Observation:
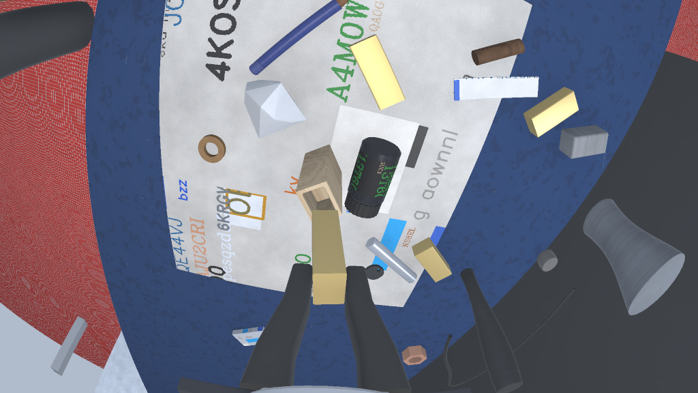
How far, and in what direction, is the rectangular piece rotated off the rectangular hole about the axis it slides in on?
25 degrees clockwise
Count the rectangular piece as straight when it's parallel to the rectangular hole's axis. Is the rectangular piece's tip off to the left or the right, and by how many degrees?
The left, 4°
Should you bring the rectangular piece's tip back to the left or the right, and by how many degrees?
The right, 4°
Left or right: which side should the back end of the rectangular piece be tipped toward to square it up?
Left
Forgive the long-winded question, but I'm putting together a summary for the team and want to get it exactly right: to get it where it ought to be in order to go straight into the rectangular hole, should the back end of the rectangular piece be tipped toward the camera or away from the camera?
Away
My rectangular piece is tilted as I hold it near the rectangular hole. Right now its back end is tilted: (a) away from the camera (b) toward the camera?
b
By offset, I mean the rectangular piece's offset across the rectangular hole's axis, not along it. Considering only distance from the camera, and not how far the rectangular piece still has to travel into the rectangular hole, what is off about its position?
It is too close to the camera
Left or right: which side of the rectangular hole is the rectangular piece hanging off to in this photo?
right
